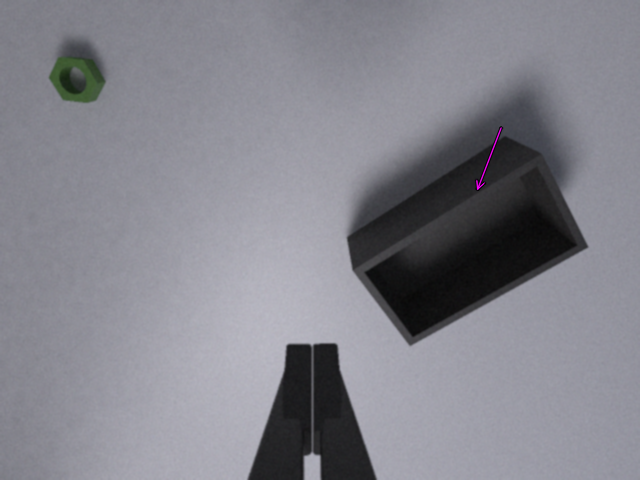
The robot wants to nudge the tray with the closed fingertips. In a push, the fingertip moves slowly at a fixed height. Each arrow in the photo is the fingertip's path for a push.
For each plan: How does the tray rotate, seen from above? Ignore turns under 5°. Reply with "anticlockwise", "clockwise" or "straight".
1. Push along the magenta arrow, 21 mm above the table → clockwise
